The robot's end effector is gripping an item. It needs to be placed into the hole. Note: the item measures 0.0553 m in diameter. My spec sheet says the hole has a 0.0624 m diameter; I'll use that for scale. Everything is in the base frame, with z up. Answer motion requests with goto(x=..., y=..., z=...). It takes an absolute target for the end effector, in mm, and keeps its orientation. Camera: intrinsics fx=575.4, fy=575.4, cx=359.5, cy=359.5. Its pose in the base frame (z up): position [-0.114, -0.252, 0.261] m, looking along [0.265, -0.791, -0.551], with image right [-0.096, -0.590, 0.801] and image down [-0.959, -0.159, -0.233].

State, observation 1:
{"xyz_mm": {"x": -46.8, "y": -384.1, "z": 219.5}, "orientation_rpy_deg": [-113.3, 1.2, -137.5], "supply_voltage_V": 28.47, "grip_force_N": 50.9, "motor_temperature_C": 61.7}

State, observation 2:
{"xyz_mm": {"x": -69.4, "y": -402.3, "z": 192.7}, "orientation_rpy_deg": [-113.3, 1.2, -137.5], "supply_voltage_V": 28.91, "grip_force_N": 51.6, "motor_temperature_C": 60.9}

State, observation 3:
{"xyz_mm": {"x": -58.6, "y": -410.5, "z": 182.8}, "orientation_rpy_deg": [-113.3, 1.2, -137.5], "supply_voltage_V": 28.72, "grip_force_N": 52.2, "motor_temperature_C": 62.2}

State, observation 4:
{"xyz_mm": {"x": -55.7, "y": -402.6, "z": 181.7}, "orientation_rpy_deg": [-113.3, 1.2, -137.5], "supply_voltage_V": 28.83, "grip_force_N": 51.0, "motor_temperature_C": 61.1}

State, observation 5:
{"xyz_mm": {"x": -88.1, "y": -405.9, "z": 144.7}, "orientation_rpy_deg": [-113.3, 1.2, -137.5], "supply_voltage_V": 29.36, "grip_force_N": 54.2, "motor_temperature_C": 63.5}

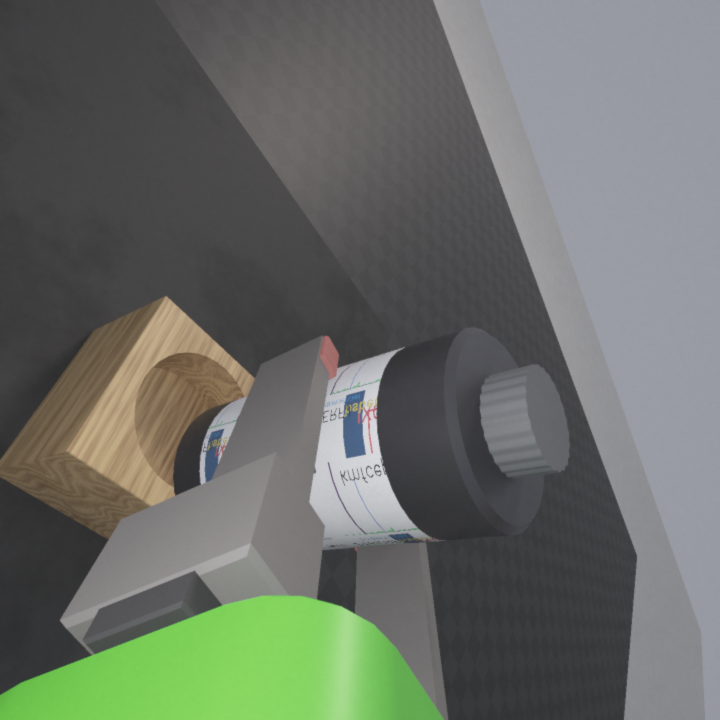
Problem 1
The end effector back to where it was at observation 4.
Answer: goto(x=-55.7, y=-402.6, z=181.7)
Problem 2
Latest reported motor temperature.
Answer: 63.5 C
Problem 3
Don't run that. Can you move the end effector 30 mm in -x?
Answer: goto(x=-118.1, y=-405.9, z=144.7)
